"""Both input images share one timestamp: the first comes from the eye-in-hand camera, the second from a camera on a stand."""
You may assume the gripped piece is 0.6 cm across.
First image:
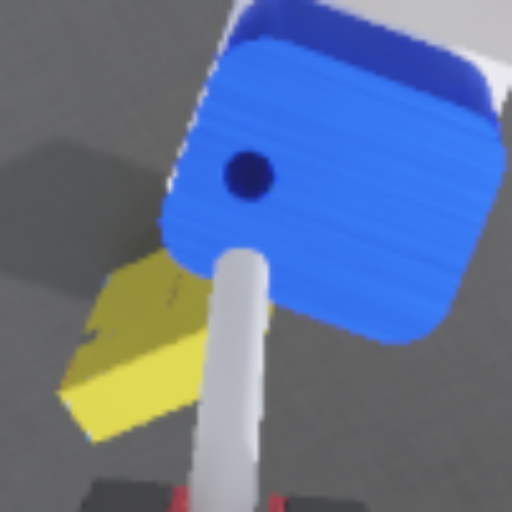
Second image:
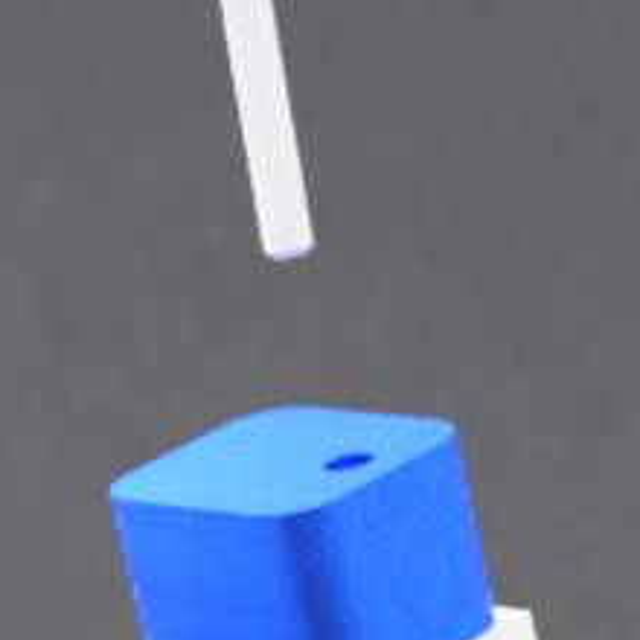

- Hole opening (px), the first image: (247, 176)
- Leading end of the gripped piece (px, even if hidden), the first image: (241, 265)
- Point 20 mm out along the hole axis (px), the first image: (231, 234)
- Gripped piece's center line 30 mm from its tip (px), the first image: (226, 448)
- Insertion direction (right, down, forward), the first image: [0.02, -0.17, 0.99]
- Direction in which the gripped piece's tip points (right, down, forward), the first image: [-0.03, -0.36, 0.93]
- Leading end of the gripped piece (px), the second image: (290, 256)
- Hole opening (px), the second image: (349, 460)
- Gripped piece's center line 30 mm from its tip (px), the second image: (250, 25)
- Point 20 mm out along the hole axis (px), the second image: (316, 315)
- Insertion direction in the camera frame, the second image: [0.21, 0.95, 0.24]
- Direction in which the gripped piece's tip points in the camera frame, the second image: [0.17, 0.98, 0.05]
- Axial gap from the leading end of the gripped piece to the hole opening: 28.0 mm
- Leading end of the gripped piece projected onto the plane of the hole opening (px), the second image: (336, 460)
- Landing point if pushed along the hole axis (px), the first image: (263, 181)

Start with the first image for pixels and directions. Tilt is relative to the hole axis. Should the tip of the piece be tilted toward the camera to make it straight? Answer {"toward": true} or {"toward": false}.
{"toward": false}

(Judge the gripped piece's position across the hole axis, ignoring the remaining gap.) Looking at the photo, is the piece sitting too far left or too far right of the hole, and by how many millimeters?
Too far right, 2.2 mm

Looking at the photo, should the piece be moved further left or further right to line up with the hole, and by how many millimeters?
Further left, 2.2 mm

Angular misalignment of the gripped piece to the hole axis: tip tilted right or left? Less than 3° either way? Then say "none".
Left
